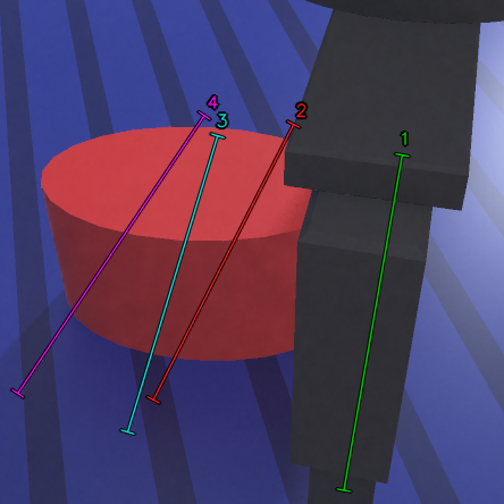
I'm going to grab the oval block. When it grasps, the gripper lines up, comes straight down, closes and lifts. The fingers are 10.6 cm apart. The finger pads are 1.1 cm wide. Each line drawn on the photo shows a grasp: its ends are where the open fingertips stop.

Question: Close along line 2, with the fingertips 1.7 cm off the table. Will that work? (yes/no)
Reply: yes
